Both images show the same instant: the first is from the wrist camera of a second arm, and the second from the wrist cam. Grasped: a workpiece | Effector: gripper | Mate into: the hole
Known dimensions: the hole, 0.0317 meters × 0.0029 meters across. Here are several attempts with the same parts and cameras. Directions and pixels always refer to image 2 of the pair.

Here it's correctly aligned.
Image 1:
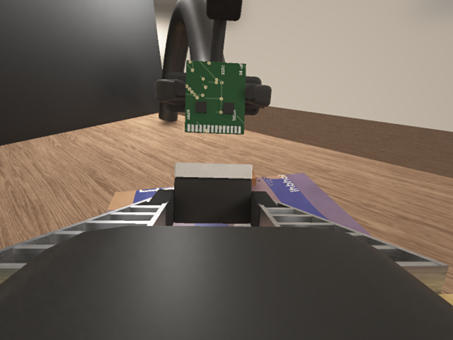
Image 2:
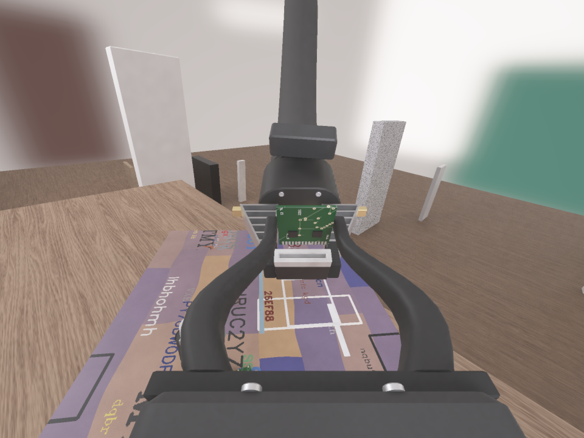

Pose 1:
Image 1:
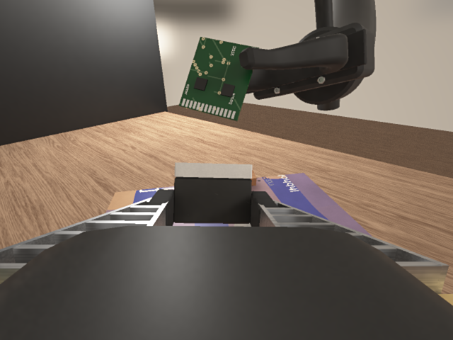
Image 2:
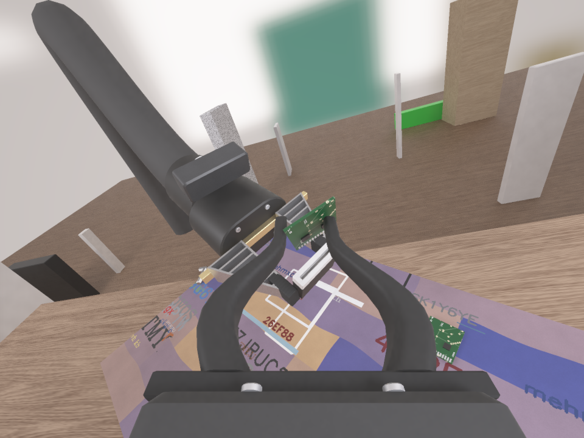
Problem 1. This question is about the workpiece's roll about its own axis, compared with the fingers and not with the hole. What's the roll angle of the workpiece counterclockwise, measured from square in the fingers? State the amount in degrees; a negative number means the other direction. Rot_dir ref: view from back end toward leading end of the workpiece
+32
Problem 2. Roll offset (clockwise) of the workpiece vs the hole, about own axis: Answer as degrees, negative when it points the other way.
+15
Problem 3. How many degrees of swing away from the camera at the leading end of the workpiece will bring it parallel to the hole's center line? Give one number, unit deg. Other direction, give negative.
-14

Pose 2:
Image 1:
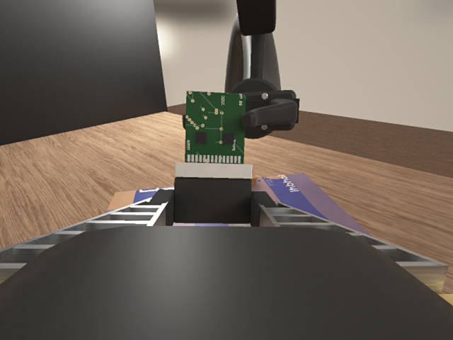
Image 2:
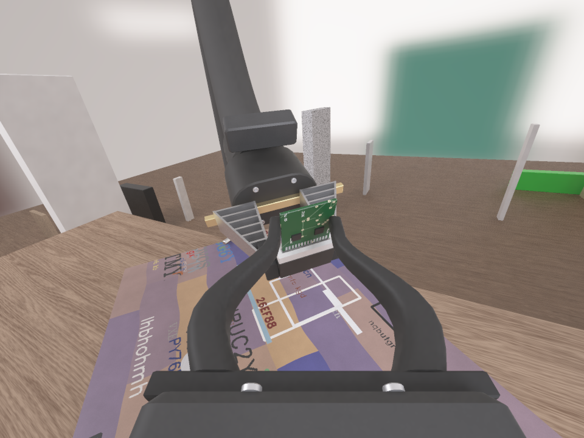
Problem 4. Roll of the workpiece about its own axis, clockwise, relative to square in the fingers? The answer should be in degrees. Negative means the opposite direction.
-19
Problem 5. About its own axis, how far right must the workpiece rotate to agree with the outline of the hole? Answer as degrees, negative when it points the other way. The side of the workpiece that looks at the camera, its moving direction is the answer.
0
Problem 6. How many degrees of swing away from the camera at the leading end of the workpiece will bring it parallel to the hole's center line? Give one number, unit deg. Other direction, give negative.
0

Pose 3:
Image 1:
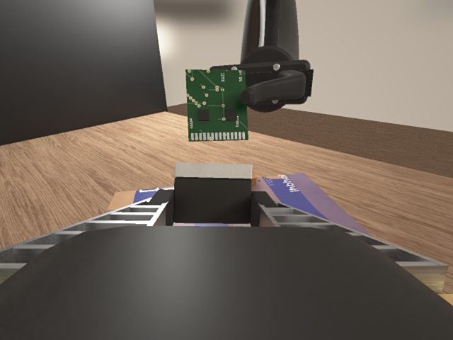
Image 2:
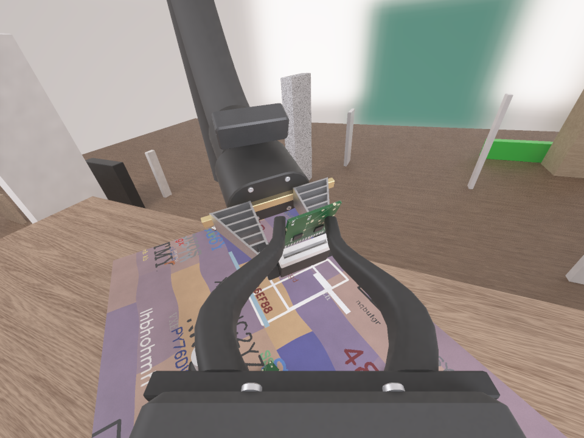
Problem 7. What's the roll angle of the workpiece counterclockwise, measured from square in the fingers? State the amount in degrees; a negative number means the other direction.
+26
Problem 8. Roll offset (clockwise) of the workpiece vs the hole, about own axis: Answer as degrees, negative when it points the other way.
-3
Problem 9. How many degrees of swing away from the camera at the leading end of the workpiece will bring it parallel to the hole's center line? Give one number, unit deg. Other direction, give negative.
0

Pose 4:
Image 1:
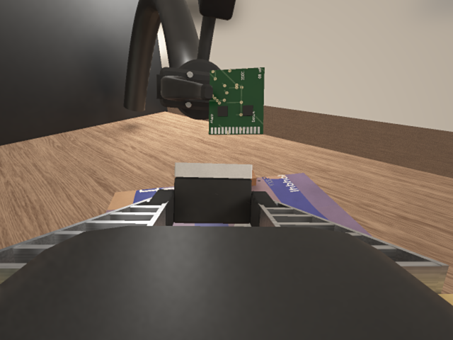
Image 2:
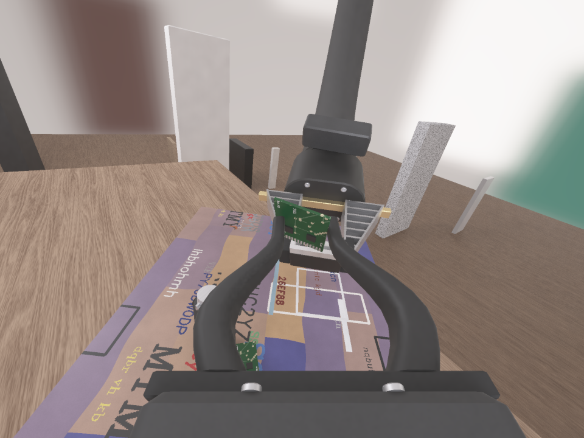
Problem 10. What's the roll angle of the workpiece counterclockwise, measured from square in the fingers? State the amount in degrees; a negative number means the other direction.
-24
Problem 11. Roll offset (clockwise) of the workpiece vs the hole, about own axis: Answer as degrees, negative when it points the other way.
+14
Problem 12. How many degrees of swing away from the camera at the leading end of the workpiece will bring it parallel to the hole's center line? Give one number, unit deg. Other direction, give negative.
-1

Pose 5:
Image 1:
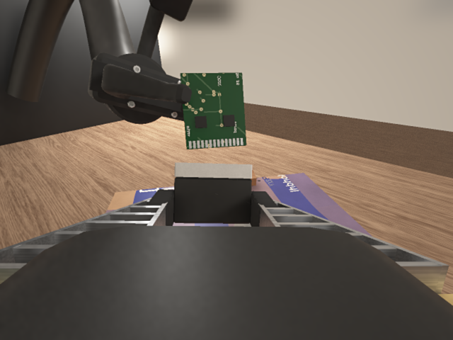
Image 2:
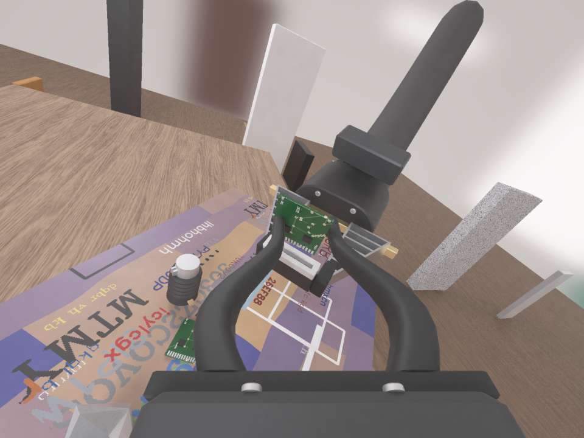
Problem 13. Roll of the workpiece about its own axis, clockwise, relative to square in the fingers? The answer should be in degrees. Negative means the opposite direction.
+26
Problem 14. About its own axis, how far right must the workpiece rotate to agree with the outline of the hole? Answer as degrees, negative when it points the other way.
-6
